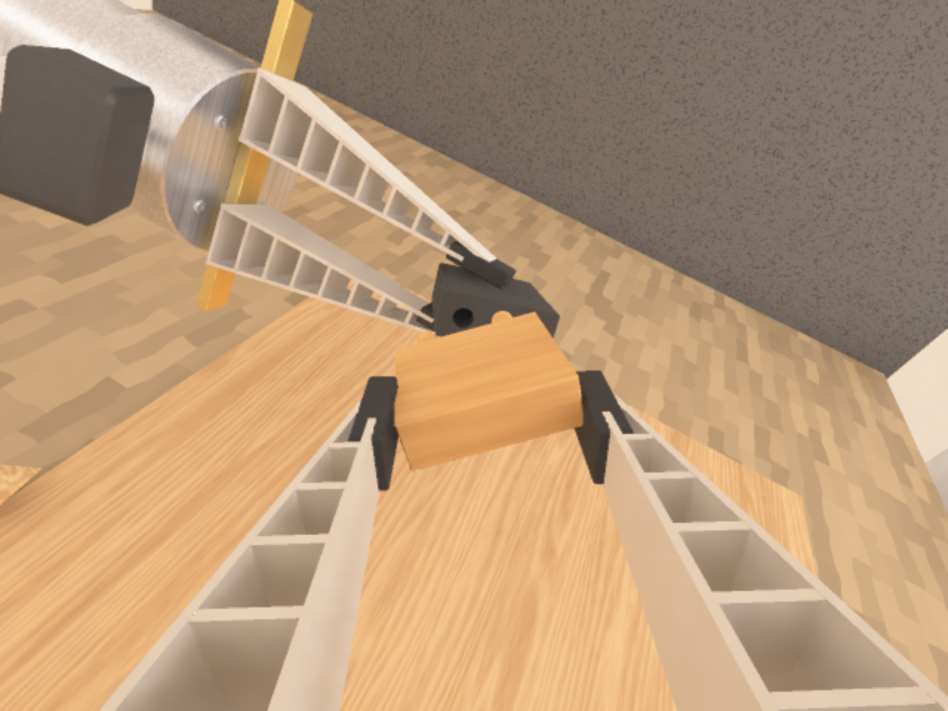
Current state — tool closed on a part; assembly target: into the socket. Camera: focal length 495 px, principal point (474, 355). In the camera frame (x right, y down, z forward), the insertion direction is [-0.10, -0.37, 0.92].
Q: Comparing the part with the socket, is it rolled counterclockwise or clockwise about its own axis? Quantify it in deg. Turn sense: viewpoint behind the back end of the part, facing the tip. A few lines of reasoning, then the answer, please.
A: Across its tip, its midline runs from (417, 342) to (511, 317)
Matched to the socket, that would run from (416, 321) to (510, 338)
So it's rolled about 27° counterclockwise
=> 27° counterclockwise

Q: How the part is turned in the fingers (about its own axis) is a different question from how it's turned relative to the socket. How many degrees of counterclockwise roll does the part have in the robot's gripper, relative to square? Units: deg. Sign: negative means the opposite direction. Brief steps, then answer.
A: Across its tip, its midline runs from (417, 342) to (511, 317)
Square in the fingers, that would run from (415, 333) to (512, 326)
So it's rolled about 12° counterclockwise
=> 12

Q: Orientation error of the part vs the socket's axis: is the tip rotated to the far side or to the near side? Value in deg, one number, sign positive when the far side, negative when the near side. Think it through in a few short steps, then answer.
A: Tip at (464, 330)
50 mm back along its center line: (489, 413)
If it were straight, that would be at (483, 398)
The difference has a component of 15.9 px to the far side
At about 3.81 px/mm, that's 15.9 / 3.81 = 4.2 mm
Its back end leans asin(4.2 / 50) = 5° that way, so its tip points to the near side
=> -5

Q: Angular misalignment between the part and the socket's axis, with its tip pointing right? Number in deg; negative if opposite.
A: 0

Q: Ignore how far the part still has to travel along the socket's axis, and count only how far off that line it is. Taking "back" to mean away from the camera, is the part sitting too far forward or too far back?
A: too far forward

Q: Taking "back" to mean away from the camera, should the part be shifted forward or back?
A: back
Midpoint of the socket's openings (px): (498, 325)
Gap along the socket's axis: 10.6 mm
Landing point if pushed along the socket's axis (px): (461, 320)
